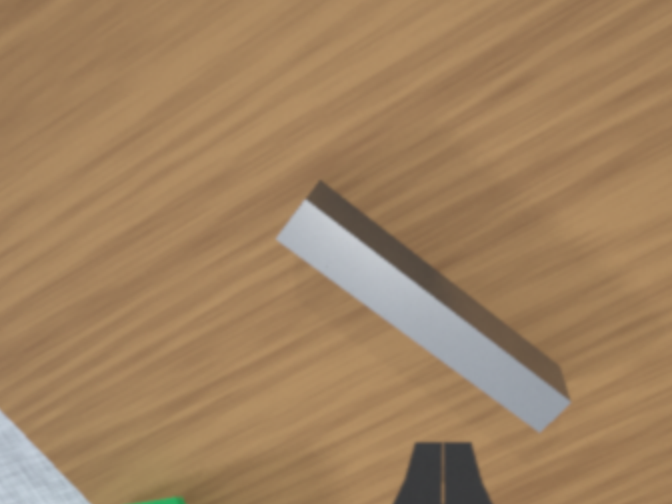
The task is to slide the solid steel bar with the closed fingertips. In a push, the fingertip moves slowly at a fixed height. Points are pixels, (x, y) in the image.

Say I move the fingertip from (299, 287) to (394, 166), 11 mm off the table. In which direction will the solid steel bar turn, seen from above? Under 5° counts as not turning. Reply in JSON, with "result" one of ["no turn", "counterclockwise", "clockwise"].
{"result": "clockwise"}
